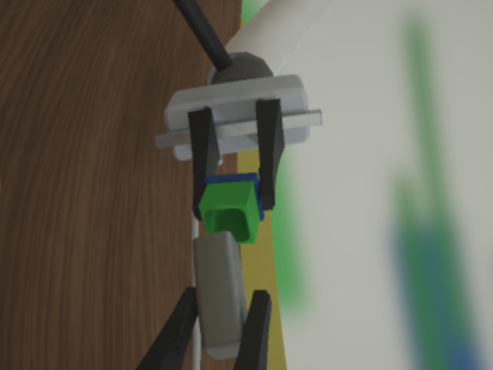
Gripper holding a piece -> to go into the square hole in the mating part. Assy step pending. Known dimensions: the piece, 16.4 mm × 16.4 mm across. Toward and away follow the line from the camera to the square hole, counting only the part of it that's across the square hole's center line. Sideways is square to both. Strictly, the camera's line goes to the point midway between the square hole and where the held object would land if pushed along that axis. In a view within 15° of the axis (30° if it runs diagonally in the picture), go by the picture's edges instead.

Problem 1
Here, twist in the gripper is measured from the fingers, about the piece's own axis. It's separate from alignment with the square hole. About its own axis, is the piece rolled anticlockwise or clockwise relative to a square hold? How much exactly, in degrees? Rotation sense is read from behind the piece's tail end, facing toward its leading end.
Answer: 0.8 degrees clockwise
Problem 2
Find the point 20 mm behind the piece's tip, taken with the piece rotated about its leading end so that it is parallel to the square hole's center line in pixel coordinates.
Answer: [205, 278]
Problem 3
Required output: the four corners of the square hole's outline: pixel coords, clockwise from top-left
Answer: [202, 209], [243, 207], [251, 241], [212, 243]
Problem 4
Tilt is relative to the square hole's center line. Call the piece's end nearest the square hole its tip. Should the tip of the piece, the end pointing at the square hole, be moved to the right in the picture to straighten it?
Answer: Yes
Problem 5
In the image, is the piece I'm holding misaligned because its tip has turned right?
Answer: No
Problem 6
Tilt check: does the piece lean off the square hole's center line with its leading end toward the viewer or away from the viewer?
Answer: Toward
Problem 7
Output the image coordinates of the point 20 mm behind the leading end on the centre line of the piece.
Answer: [220, 287]
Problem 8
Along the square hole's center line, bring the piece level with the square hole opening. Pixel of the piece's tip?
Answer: [221, 223]
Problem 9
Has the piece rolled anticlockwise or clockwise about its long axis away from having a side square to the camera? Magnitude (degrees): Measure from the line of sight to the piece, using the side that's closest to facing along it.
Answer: 13.9 degrees anticlockwise
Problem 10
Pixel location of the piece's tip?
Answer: [215, 243]
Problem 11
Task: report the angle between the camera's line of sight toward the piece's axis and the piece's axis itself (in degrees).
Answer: 56.6
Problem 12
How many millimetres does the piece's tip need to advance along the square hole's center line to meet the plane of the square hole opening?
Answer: 13 mm
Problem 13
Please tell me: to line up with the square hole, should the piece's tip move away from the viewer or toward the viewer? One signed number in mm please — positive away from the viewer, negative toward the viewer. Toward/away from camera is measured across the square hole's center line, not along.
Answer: 1
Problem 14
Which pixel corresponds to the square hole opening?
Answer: [227, 226]
